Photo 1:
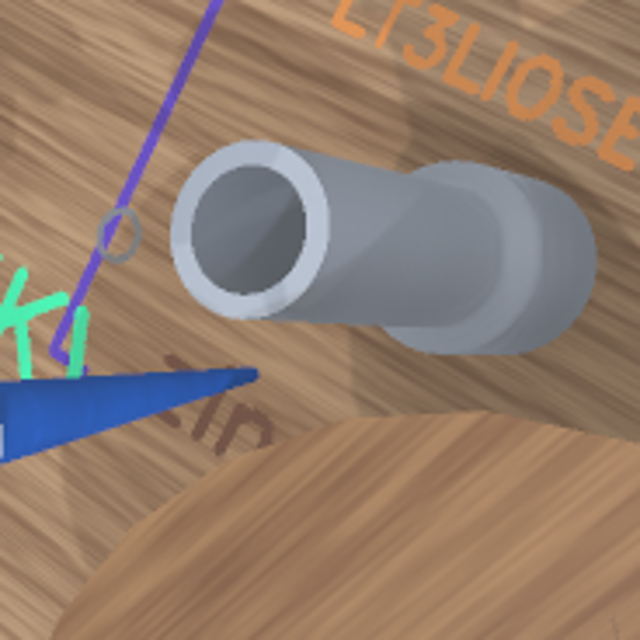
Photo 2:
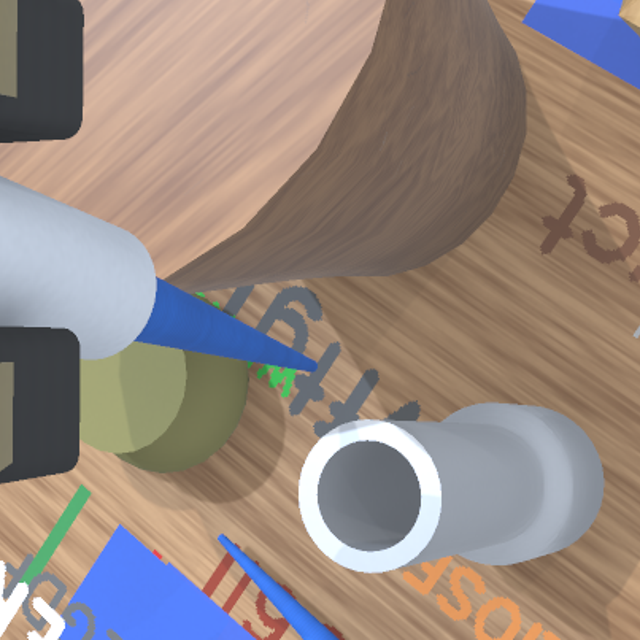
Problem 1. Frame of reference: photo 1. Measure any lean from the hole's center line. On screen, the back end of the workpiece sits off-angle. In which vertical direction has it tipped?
Down
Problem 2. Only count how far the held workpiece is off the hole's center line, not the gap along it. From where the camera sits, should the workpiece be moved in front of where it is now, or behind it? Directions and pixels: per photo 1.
behind
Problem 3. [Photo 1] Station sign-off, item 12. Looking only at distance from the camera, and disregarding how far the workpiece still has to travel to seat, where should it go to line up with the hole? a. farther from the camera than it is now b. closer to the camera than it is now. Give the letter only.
a
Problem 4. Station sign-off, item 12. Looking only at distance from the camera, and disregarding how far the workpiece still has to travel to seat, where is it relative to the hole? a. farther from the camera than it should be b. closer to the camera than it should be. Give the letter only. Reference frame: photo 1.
b
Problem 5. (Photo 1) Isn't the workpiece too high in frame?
No
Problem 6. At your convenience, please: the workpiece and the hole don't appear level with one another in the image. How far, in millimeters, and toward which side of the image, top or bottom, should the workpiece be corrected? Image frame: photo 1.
Toward the top, 12.8 mm
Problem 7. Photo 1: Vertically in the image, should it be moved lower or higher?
Higher
